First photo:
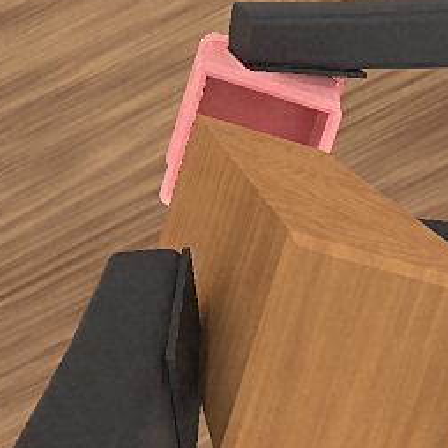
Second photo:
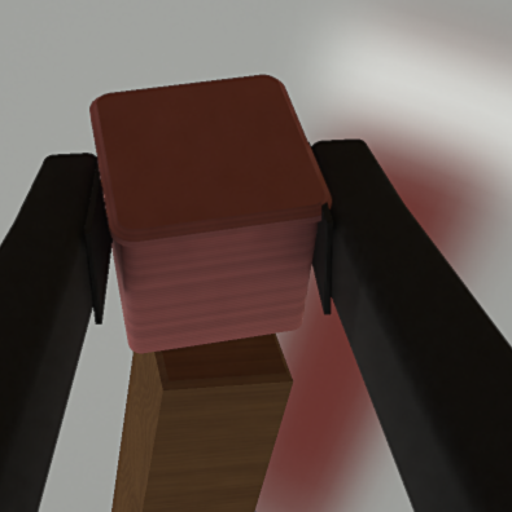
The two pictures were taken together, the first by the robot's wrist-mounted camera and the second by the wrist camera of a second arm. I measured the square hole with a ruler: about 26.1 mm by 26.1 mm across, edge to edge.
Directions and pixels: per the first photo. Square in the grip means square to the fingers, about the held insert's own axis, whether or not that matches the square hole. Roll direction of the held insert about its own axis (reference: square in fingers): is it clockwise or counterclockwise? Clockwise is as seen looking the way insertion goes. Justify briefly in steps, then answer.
Across its tip, its midline runs from (223, 253) to (258, 137)
Square in the fingers, that would run from (246, 254) to (235, 135)
So it's rolled about 22° clockwise
Answer: Clockwise

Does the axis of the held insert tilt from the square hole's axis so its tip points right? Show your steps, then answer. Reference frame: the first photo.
Tip at (240, 195)
50 mm back along its center line: (280, 252)
If it were straight, that would be at (228, 287)
The difference has a component of 52.8 px right
At about 6.55 px/mm, that's 52.8 / 6.55 = 8.1 mm
Its tail end leans asin(8.1 / 50) = 9° that way, so its tip points left
Answer: No

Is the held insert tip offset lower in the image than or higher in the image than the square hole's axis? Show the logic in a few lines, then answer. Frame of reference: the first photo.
Tip at (240, 195), square hole at (249, 155)
Gap along the axis ≈ 19.7 mm
Pushed straight in, it lands at (244, 169)
Its miss has a component of 14.0 px down in the image
Scale that way ≈ 4.71 px/mm
Offset = 14.0 / 4.71 = 3.0 mm
Answer: Lower

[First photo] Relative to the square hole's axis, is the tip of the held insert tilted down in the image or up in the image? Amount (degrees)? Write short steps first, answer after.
Tip at (240, 195)
50 mm back along its center line: (280, 252)
If it were straight, that would be at (228, 287)
The difference has a component of 32.5 px up in the image
At about 6.17 px/mm, that's 32.5 / 6.17 = 5.3 mm
Its tail end leans asin(5.3 / 50) = 6° that way, so its tip points down in the image
Answer: 6° down
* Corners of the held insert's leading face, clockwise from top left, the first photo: (200, 120), (316, 154), (280, 268), (165, 237)
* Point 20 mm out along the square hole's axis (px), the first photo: (246, 181)
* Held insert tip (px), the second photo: (215, 331)
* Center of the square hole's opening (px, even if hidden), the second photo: (201, 272)
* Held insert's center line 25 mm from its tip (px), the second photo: (198, 411)
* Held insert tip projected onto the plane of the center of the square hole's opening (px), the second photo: (217, 269)

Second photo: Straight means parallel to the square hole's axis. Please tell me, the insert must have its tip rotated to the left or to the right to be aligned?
To the left.

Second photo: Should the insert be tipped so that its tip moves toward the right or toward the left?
Its tip should move toward the left.
